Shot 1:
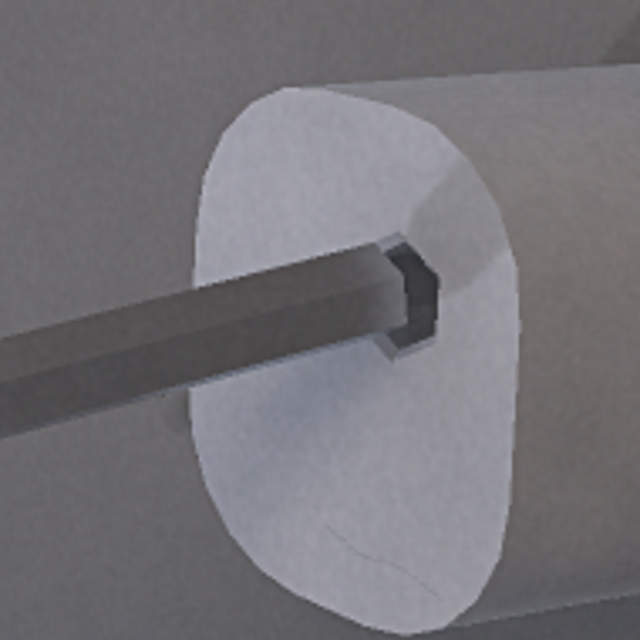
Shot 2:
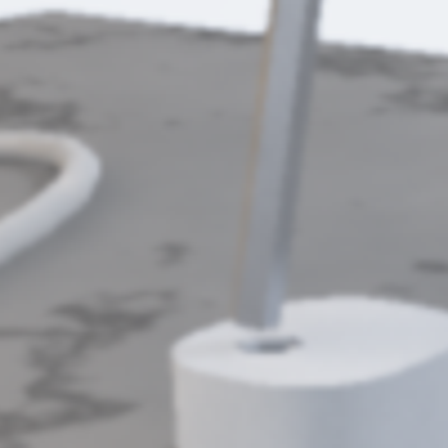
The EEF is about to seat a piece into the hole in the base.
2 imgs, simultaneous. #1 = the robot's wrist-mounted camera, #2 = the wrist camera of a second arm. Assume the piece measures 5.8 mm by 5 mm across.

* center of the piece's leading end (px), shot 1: (382, 287)
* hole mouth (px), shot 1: (394, 296)
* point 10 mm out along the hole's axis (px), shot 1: (265, 311)
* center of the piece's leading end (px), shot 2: (253, 325)
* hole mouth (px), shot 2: (269, 344)
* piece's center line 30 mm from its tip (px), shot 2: (289, 49)
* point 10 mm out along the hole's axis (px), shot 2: (264, 254)
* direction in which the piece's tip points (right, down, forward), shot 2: [-0.16, 0.97, 0.19]
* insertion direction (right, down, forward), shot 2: [0.00, 0.96, 0.28]
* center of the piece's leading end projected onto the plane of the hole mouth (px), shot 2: (254, 344)
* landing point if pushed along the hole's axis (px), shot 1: (410, 284)
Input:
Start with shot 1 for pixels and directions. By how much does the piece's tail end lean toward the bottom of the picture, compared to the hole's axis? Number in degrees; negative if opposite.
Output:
7.0
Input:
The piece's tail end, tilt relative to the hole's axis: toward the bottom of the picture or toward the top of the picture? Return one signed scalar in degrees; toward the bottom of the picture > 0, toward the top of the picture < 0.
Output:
7.0
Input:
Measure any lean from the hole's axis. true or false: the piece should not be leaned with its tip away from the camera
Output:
false
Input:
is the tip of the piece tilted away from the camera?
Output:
no
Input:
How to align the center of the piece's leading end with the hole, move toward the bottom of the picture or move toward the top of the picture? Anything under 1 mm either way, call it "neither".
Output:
neither
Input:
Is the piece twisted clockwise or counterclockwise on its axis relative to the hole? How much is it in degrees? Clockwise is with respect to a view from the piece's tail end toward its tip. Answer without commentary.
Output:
clockwise, 0.2°
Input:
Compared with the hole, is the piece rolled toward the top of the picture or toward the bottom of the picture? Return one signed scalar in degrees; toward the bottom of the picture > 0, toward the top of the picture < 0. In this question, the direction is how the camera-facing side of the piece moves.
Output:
0.2
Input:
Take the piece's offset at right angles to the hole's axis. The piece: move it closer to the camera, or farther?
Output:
Farther
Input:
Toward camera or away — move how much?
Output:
1.5 mm away from the camera.
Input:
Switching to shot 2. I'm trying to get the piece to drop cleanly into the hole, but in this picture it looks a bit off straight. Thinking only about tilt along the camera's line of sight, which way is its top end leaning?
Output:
Away from the camera
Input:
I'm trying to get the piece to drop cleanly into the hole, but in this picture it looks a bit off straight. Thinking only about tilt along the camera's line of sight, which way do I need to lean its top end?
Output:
Toward the camera
